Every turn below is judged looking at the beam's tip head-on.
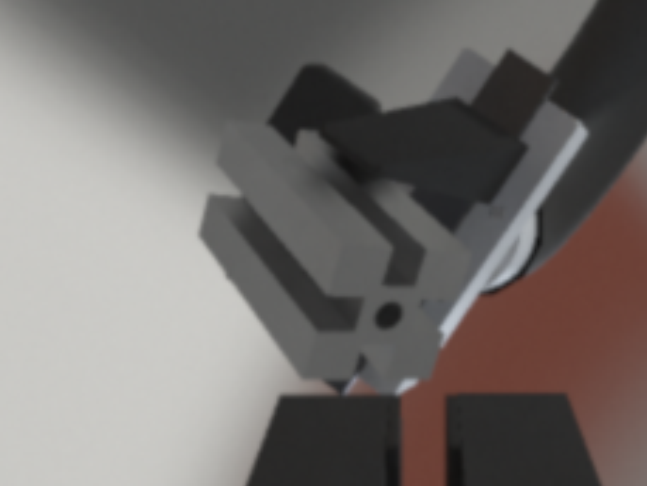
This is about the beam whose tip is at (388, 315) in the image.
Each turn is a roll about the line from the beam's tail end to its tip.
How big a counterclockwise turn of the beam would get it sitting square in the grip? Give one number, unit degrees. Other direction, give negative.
-20
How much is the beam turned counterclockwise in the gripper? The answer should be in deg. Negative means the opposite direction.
20
